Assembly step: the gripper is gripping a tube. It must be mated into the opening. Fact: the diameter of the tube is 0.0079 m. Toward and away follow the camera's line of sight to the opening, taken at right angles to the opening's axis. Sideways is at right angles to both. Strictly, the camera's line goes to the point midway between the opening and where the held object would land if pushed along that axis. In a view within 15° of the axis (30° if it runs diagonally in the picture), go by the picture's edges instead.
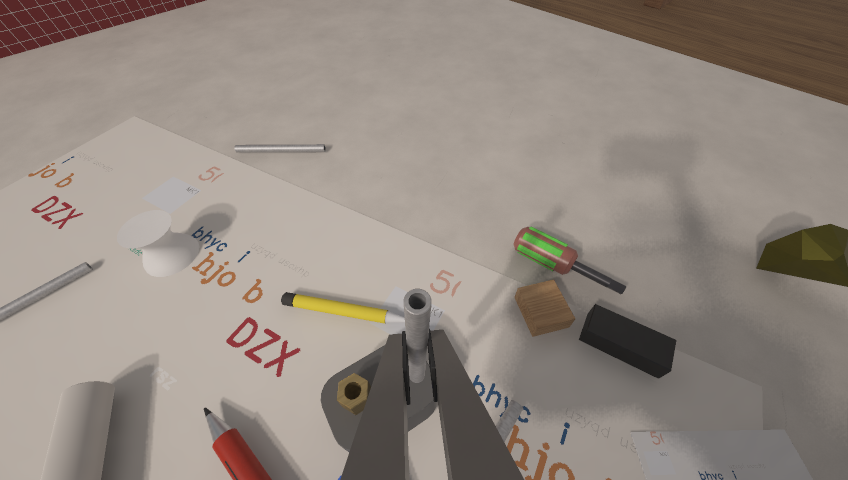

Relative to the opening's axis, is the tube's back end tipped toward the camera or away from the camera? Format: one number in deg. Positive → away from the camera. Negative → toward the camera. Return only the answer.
-5
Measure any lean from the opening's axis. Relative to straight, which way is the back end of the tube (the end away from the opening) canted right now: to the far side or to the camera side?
Camera side
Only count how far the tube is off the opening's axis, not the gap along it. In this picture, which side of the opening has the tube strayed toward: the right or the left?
It has strayed toward the right.
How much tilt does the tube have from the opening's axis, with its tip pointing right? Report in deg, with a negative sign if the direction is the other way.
0
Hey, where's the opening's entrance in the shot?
(352, 390)
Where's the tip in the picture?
(416, 374)
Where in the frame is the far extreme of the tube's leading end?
(413, 367)
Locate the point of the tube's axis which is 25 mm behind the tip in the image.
(417, 361)
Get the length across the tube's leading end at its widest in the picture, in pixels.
17
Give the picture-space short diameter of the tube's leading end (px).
16
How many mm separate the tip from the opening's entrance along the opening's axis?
4 mm
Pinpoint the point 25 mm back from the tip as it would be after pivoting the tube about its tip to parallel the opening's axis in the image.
(414, 357)
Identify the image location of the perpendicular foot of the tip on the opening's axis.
(350, 388)
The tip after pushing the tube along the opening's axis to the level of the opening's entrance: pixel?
(417, 377)
